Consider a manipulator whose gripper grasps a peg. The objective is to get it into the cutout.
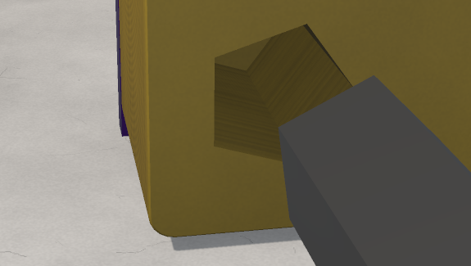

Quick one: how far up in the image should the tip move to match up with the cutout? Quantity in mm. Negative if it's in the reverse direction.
-0.2

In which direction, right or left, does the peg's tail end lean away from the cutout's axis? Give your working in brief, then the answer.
Tip at x=351, y=154
30 mm back along its center line: x=413, y=237
If it were straight, that would be at x=406, y=235
The difference has a component of 6.9 px right
At about 5.78 px/mm, that's 6.9 / 5.78 = 1.2 mm
Its tail end leans asin(1.2 / 30) = 2° that way, so its tip points left
=> Right

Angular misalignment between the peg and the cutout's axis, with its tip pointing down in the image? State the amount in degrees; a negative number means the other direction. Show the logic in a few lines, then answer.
Tip at x=351, y=154
30 mm back along its center line: x=413, y=237
If it were straight, that would be at x=406, y=235
The difference has a component of 2.7 px down in the image
At about 5.25 px/mm, that's 2.7 / 5.25 = 0.5 mm
Its tail end leans asin(0.5 / 30) = 1° that way, so its tip points up in the image
=> -1

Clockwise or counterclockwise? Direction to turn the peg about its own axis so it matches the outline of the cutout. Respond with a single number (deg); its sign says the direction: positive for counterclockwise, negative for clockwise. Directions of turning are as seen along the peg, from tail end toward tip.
-9

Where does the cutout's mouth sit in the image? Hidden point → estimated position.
x=279, y=98

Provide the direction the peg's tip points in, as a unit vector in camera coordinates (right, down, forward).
[-0.20, -0.38, 0.90]

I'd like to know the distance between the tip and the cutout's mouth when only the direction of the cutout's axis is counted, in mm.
29.5 mm

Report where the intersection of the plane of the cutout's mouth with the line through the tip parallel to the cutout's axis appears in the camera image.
x=310, y=95

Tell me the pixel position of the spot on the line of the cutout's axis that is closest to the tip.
x=316, y=158

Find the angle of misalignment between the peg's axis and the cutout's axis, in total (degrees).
2°
